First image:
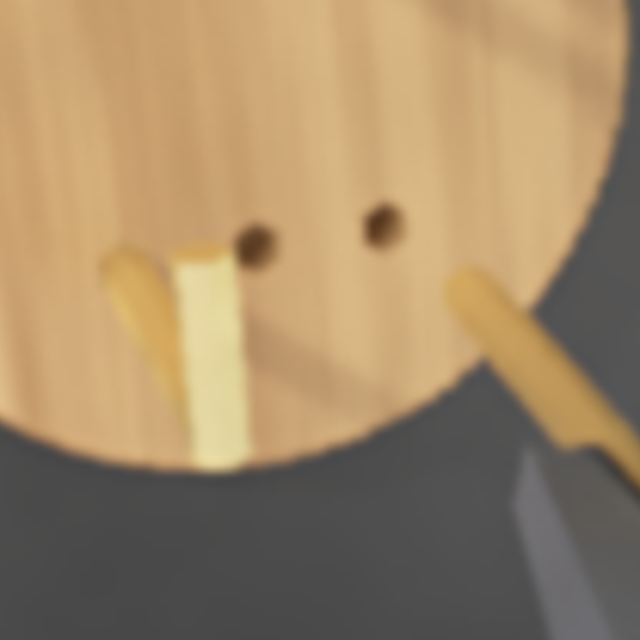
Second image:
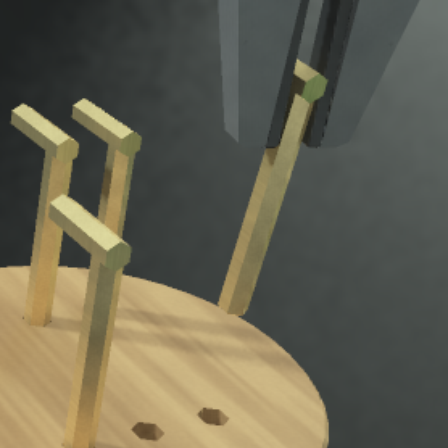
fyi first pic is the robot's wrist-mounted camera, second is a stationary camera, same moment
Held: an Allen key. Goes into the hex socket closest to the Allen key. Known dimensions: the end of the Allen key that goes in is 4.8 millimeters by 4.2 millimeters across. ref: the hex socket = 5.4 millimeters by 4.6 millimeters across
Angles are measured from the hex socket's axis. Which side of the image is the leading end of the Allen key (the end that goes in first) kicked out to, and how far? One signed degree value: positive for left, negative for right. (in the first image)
3°

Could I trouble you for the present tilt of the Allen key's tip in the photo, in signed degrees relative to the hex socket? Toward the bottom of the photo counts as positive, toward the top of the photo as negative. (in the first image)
-5°

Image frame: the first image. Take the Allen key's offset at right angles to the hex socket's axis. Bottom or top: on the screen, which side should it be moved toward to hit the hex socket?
bottom

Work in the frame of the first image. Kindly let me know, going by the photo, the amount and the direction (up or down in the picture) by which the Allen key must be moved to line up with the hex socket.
Down, 1.4 mm
